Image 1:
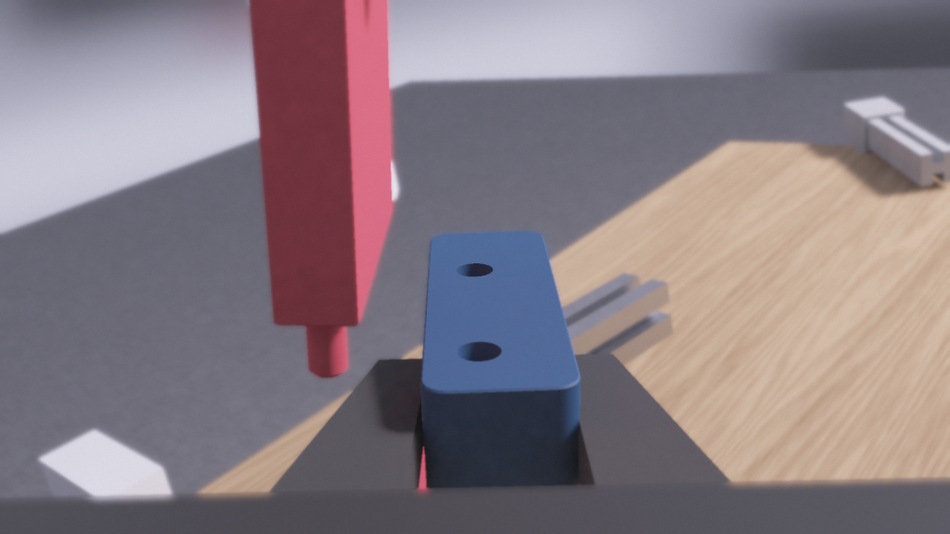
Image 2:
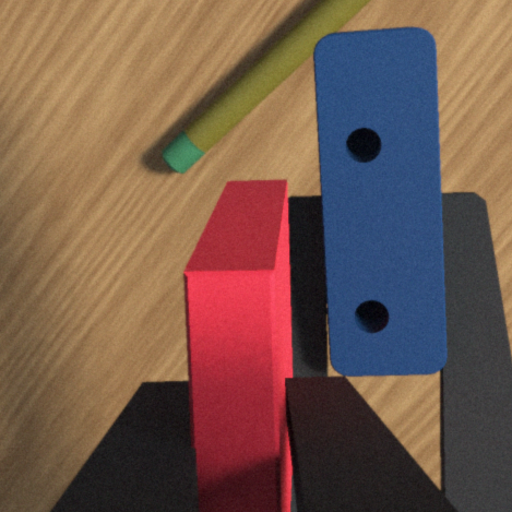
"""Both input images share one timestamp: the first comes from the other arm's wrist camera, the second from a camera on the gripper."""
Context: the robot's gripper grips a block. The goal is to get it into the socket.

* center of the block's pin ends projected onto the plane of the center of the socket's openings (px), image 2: (264, 288)
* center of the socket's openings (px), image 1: (476, 306)
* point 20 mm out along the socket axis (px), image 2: (369, 261)
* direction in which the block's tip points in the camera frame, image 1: [-0.01, 0.93, 0.37]
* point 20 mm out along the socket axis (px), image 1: (471, 148)

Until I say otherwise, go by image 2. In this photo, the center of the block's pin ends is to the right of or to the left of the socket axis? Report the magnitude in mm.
15 mm left

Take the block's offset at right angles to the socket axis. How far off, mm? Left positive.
15 mm
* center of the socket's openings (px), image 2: (367, 232)
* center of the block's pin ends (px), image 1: (345, 320)
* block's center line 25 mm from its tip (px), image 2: (255, 341)
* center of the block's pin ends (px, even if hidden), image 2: (263, 292)

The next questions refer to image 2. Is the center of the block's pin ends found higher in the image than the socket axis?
no

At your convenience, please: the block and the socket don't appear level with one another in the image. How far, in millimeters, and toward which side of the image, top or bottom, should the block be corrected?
Toward the top, 9 mm

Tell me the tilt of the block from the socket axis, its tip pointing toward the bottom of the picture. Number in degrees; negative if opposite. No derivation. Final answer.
0

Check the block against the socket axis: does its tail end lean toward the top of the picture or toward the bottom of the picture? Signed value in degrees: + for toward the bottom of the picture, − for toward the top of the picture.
0
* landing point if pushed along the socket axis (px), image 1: (346, 337)

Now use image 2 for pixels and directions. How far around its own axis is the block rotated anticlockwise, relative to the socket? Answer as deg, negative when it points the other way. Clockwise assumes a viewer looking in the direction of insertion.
-2

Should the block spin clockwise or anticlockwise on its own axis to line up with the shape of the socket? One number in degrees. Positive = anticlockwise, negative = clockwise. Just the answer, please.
2
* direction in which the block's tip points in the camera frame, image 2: [0.13, -0.20, 0.97]

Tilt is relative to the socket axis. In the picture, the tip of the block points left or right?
left

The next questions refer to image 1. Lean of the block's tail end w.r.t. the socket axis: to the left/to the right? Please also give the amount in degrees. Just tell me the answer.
2 deg right

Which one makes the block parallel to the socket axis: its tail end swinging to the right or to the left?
left
